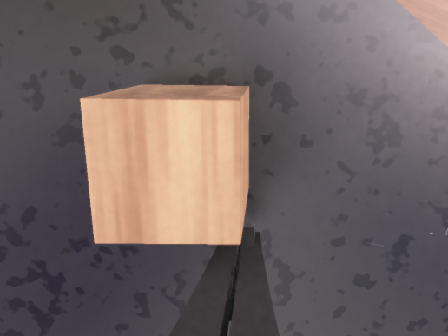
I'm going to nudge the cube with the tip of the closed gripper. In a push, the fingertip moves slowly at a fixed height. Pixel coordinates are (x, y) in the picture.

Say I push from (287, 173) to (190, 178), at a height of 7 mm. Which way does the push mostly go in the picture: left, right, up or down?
left

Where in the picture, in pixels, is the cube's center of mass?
(183, 152)

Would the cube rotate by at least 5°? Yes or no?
Yes
